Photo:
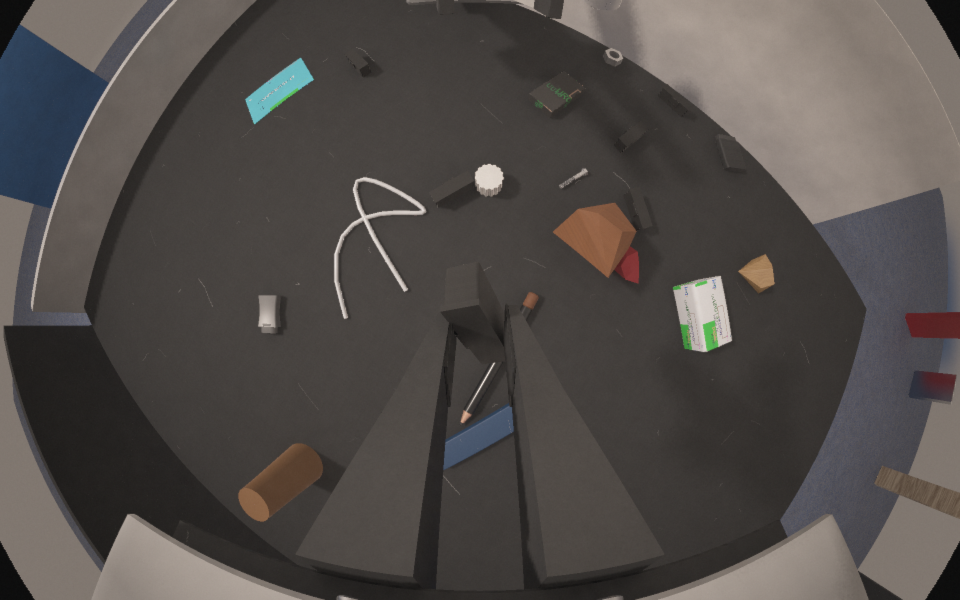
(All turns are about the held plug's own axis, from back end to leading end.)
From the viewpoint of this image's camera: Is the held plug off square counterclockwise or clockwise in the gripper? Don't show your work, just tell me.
counterclockwise
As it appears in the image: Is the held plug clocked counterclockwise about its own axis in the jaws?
yes
